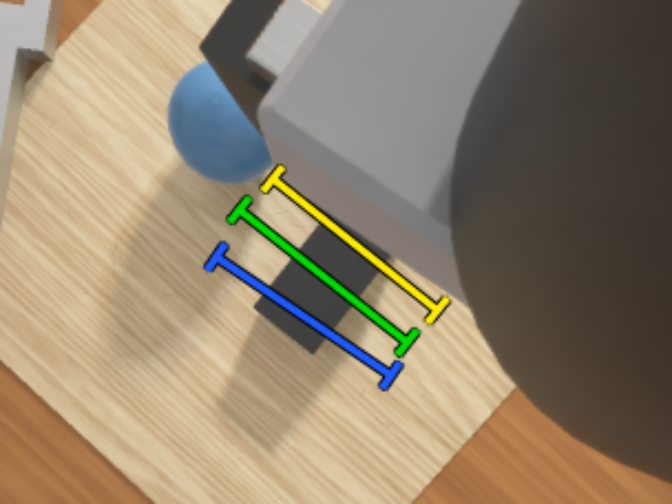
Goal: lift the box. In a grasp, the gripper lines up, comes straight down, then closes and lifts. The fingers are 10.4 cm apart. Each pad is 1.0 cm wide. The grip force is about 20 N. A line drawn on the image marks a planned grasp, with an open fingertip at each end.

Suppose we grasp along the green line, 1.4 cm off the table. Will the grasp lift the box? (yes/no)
yes
